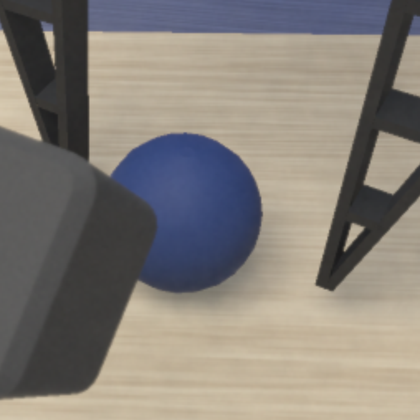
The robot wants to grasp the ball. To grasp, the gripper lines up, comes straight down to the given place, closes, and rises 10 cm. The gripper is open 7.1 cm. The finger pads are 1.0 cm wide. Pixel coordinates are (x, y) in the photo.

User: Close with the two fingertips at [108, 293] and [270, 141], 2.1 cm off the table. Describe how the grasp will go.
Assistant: It's held firmly, and lifts cleanly.
